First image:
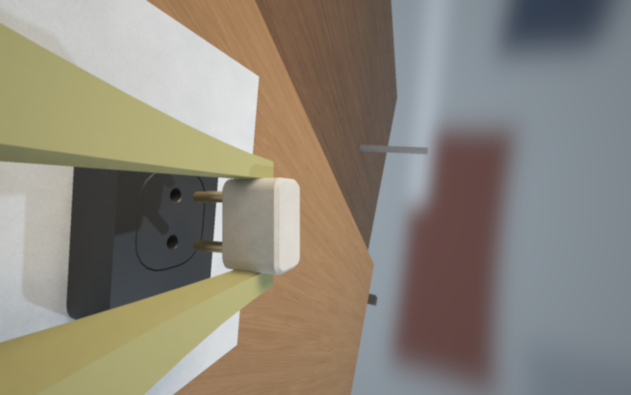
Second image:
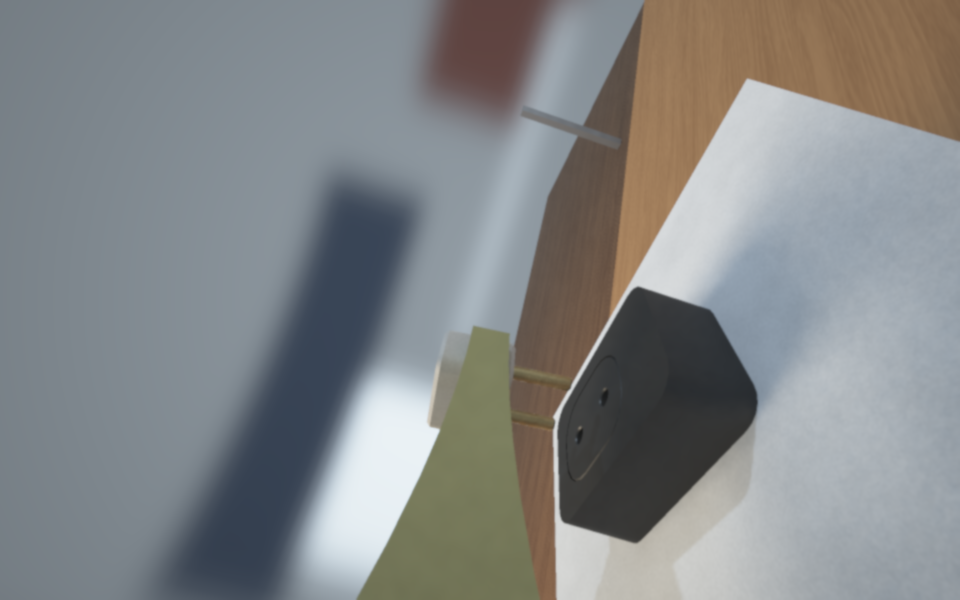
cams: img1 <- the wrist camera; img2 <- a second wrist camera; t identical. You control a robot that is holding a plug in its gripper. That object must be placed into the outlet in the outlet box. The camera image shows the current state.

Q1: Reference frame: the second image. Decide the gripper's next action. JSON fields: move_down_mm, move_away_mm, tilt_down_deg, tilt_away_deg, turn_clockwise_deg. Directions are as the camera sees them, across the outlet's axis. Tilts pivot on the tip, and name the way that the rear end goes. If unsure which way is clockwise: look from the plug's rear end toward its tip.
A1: {"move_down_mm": 0.9, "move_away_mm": -1.3, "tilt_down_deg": -5, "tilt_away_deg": -3, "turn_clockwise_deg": -1}
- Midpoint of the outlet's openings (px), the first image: [174, 218]
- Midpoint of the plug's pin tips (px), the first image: [196, 221]
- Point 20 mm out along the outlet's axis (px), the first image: [214, 225]
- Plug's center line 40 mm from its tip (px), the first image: [285, 224]
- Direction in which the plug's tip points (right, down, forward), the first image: [-0.93, 0.00, 0.38]
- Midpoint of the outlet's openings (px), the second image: [590, 417]
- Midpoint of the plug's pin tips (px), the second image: [561, 405]
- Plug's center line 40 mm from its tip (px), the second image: [440, 379]
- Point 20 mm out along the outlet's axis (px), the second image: [532, 399]
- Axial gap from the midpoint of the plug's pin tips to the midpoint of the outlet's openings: 9.8 mm
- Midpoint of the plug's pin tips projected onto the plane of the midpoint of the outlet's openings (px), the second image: [590, 414]
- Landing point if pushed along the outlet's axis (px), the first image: [177, 217]
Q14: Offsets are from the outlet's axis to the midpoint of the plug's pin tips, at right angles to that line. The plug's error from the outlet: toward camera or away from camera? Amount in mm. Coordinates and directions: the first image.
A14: Away from camera, 1.5 mm.
